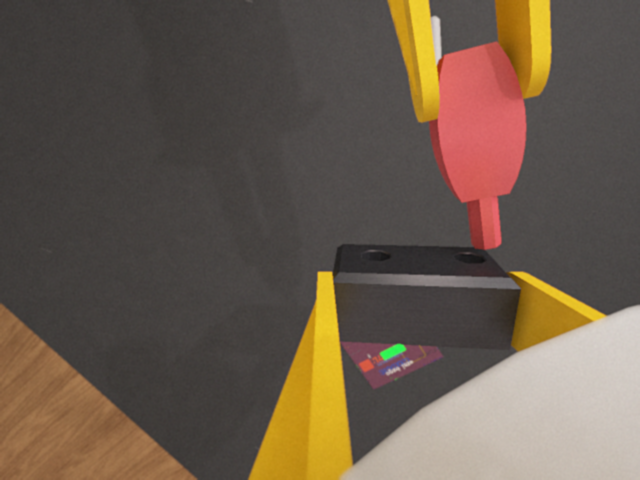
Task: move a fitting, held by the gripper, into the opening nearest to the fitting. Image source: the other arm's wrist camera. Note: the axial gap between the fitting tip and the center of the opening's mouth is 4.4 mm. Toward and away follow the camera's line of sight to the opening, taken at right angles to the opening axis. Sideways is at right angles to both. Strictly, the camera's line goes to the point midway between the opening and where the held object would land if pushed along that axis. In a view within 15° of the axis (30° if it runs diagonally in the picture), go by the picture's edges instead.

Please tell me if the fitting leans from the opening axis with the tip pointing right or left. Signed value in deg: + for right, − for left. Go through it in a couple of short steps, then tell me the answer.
Tip at (486, 244)
50 mm back along its center line: (470, 93)
If it were straight, that would be at (508, 88)
The difference has a component of 37.0 px left
At about 3.59 px/mm, that's 37.0 / 3.59 = 10.3 mm
Its rear end leans asin(10.3 / 50) = 12° that way, so its tip points right
Answer: 12
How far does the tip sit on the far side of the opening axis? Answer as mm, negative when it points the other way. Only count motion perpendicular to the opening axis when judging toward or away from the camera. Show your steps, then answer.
Tip at (486, 244), opening at (469, 257)
Gap along the axis ≈ 4.4 mm
Pushed straight in, it lands at (484, 256)
Its miss has a component of 3.1 px away from the camera
Scale that way ≈ 0.98 px/mm
Offset = 3.1 / 0.98 = 3.2 mm
Answer: 3.2
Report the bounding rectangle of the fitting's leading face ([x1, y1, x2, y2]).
[472, 239, 499, 249]
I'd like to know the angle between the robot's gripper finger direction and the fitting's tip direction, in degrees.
0°
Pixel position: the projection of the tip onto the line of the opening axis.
(471, 245)
